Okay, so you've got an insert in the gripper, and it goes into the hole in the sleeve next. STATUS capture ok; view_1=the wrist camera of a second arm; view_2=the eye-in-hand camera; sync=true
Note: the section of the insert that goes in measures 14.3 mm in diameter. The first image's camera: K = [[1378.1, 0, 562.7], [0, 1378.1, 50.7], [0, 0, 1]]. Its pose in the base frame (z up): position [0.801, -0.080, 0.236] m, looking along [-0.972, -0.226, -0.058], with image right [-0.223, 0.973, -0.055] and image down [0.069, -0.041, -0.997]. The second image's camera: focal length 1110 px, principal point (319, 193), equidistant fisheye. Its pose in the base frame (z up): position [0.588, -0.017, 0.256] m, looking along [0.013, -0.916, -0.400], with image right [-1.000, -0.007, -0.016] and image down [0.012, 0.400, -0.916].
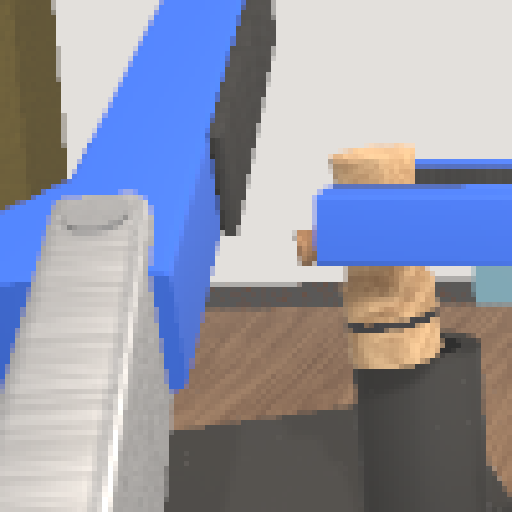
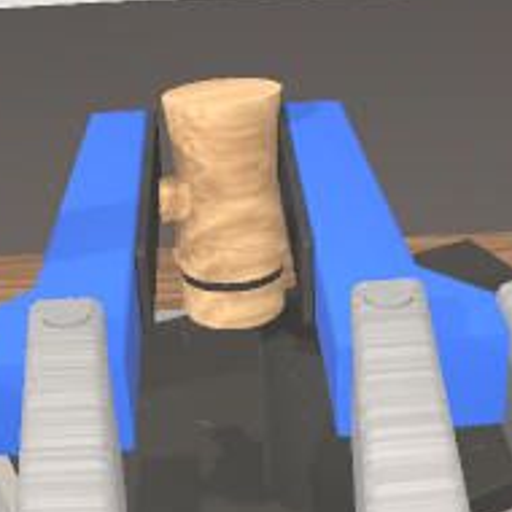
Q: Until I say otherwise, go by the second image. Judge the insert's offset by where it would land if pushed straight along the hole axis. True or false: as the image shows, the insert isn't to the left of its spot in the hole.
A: False

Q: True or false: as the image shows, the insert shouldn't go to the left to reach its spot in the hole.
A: True

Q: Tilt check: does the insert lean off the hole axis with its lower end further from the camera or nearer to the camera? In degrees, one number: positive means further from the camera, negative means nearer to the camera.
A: -3.2

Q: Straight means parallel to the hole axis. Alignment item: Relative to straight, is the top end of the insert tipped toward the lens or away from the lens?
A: The top end is tipped 3.2° away from the lens.

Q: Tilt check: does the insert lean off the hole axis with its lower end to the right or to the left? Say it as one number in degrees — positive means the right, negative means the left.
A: +0.5

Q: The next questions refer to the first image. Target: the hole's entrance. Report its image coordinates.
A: (416, 347)

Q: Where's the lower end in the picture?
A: (396, 356)

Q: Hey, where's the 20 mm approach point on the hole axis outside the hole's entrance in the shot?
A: (409, 227)

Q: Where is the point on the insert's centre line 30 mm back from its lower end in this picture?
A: (373, 164)

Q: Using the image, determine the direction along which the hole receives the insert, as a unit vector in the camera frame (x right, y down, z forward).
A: [0.06, 1.00, 0.06]

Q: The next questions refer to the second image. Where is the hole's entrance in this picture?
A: (329, 316)

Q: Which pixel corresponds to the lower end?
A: (234, 307)

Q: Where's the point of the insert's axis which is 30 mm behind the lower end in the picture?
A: (222, 105)

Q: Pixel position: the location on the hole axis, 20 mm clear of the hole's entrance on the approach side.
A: (328, 190)

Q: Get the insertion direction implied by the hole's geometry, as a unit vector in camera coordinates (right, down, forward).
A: [0.02, 0.92, 0.40]

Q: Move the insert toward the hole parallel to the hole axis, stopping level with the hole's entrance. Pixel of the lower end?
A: (235, 322)

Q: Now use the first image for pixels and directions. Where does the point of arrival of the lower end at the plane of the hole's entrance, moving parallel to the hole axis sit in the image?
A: (397, 372)
